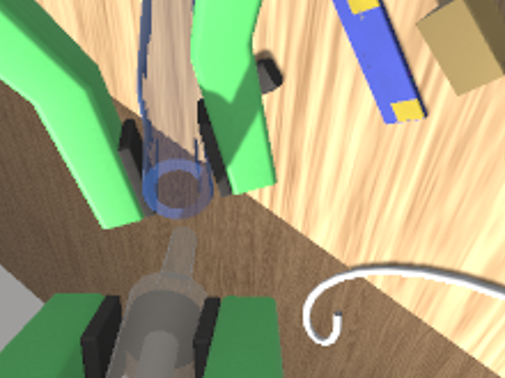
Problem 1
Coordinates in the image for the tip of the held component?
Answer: [184, 236]
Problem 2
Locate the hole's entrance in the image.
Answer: [178, 189]
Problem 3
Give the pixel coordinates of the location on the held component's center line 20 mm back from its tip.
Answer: [169, 305]
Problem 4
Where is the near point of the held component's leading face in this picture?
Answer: [184, 226]
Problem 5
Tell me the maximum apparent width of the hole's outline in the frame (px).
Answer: 46
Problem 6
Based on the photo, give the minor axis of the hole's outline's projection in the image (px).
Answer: 39
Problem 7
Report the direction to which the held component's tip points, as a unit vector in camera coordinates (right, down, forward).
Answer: [0.03, -0.66, 0.75]
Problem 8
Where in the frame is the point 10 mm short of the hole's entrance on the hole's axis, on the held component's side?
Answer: [179, 221]
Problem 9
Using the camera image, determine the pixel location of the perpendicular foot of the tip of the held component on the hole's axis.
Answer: [178, 193]
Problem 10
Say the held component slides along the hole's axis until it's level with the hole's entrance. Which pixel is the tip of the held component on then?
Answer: [184, 232]
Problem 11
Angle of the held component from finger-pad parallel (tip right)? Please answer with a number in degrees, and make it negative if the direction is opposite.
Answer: 0
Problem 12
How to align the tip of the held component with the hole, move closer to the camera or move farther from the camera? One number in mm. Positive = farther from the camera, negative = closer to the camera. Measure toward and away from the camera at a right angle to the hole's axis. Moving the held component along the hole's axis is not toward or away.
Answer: -9.7
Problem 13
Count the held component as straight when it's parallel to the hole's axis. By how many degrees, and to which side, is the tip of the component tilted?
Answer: 9° to the right
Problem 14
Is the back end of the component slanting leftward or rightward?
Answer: It slants leftward.
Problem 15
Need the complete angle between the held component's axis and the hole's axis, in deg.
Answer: 9
